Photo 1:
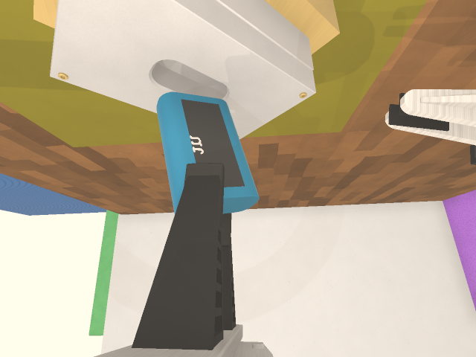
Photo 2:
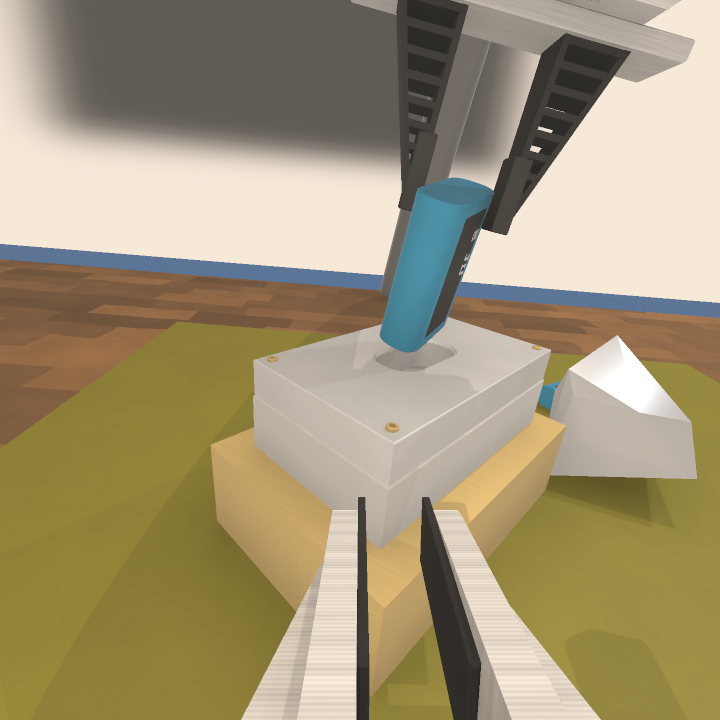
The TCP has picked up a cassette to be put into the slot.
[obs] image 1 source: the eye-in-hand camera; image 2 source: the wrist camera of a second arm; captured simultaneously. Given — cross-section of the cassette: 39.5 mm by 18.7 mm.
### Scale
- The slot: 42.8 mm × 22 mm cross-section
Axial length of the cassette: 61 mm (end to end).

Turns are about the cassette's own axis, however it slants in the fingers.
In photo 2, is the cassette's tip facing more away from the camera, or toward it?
away

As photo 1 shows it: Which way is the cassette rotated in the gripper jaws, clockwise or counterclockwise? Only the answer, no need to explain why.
clockwise

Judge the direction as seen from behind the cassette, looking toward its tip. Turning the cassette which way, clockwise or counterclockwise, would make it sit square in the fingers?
counterclockwise

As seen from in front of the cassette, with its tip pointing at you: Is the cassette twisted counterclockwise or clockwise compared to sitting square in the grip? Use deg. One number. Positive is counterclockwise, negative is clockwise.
+29
